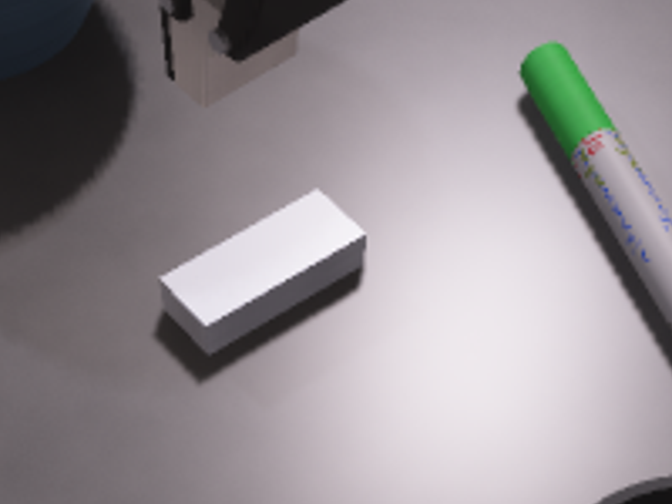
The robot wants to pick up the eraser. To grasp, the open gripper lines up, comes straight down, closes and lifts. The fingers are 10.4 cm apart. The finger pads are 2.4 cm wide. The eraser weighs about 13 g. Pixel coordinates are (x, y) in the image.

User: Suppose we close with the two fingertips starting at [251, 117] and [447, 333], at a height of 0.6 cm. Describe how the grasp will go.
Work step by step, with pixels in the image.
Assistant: Way in: clear.
The fingers overlap it by 0.6 cm from their tips.
Width at the pads: 2.2 cm
Once gripped, the pads press on it head-on.
Weight: about 13 g
Center of mass: [264, 270], 2.5 cm horizontally from the middle of where it's gripped
The pads can hold that.
Answer: It's held firmly, and lifts cleanly.
